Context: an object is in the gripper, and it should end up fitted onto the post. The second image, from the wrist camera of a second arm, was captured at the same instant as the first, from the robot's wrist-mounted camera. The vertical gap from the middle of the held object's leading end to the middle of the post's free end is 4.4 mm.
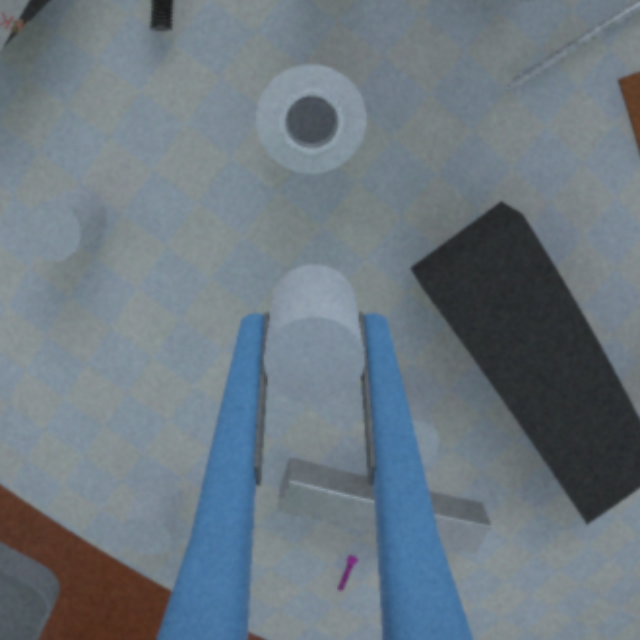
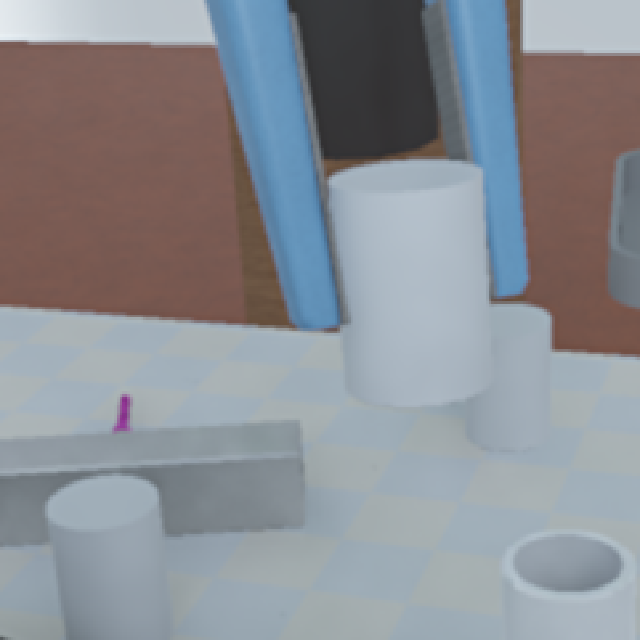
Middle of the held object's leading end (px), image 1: x=314, y=303
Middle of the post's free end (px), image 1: x=311, y=122
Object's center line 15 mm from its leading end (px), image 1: x=314, y=331
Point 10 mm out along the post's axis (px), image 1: x=312, y=123
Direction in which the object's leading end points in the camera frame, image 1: [0.00, -0.42, 0.91]
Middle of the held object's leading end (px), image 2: x=418, y=382
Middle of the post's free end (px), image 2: x=567, y=562
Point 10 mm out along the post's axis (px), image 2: x=568, y=483
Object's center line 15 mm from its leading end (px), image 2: x=411, y=275
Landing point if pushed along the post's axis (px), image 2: x=420, y=412
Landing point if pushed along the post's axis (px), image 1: x=313, y=297
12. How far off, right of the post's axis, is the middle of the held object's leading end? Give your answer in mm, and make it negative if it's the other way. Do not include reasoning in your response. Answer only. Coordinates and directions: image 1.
+0.5
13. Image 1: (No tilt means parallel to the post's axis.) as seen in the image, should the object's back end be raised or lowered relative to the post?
it should be raised.
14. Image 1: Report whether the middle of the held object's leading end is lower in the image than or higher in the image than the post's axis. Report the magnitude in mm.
42.4 mm lower
